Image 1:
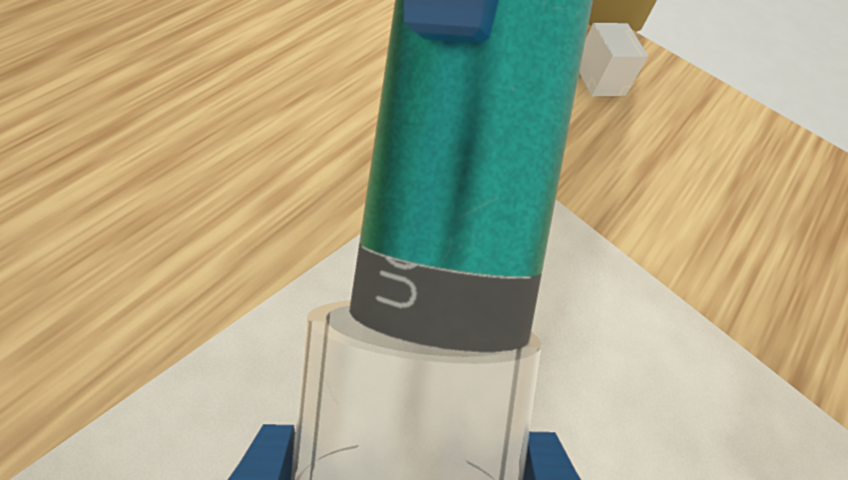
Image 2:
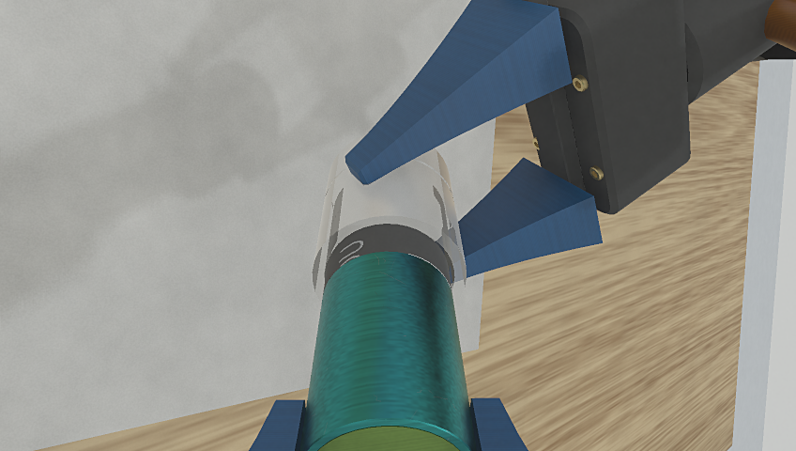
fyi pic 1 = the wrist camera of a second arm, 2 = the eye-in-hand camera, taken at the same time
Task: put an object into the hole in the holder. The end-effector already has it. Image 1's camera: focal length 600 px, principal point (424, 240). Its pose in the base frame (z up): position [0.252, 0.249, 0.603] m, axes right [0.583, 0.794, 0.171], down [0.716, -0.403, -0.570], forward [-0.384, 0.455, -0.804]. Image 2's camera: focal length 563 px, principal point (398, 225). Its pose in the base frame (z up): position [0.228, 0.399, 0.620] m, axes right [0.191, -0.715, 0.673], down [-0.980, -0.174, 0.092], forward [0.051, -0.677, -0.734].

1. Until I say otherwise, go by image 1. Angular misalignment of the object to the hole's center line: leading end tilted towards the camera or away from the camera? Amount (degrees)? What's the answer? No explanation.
away, 0.9 deg

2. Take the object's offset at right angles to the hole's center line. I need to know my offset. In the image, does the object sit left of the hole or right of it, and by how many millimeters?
Right of it, 2.6 mm

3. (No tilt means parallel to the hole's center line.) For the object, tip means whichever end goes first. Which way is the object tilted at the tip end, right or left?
Left

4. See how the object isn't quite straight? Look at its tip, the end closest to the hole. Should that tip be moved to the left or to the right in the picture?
Right
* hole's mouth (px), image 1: (424, 325)
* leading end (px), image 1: (438, 323)
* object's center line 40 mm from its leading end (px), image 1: (475, 102)
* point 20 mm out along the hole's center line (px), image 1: (437, 217)
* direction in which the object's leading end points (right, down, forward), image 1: [-0.16, 0.98, 0.12]
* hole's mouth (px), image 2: (389, 279)
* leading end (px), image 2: (387, 274)
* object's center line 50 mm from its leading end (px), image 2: (388, 429)
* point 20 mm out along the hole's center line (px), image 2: (389, 332)
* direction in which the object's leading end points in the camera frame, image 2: [-0.02, -0.54, 0.84]
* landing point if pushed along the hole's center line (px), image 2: (387, 272)
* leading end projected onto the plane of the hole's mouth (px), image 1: (438, 328)

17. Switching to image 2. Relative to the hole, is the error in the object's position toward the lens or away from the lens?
Toward the lens

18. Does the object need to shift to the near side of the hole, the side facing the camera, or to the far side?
far
